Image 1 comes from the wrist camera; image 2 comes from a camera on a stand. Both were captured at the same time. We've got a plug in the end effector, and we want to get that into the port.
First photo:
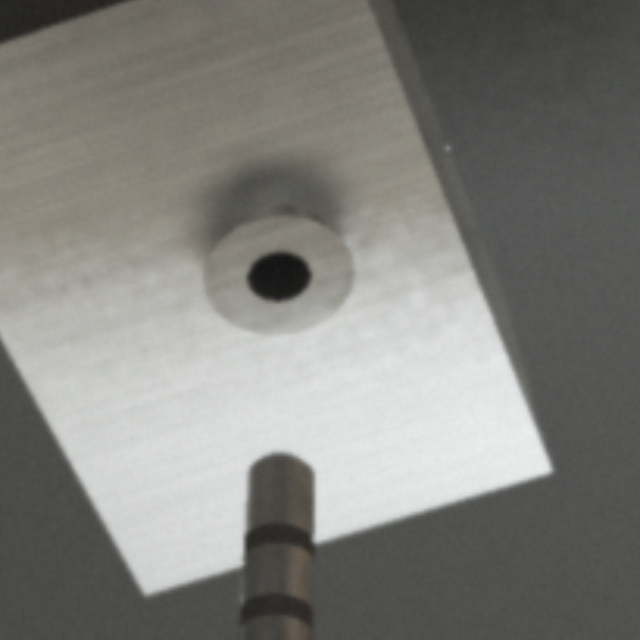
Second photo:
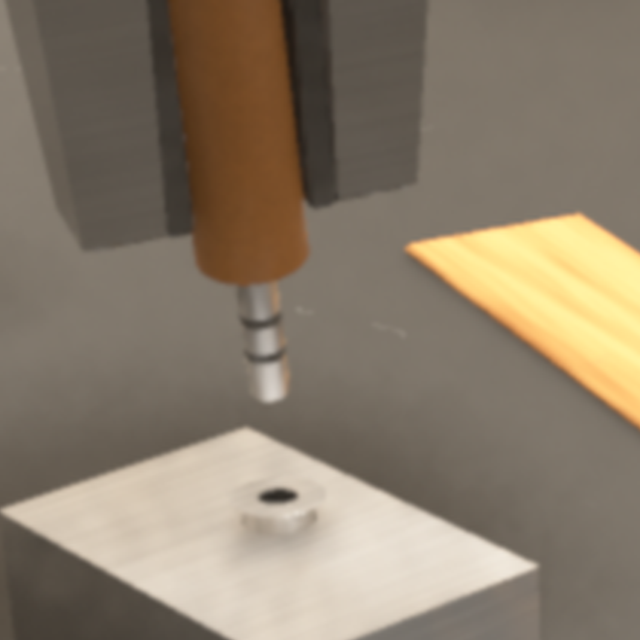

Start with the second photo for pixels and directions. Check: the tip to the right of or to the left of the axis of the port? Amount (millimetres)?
0 mm

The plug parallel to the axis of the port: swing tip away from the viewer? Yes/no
No

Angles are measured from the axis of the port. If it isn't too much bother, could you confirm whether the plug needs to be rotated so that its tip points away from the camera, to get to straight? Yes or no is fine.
No

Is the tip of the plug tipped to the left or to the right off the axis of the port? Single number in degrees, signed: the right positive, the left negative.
3

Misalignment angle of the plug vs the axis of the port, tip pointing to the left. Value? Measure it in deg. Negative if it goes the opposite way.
-3

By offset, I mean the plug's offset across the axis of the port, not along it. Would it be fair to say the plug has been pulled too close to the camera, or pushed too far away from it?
pulled
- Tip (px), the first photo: (281,464)
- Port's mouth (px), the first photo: (279,276)
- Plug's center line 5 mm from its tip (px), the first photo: (278,558)
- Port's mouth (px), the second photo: (278,496)
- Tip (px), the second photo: (270,394)
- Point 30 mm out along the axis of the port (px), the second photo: (254,173)
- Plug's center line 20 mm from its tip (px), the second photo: (243,192)
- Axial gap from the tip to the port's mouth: 11 mm
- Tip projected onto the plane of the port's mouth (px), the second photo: (279,509)
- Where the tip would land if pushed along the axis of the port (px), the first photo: (267,311)

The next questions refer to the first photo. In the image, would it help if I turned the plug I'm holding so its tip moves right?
No
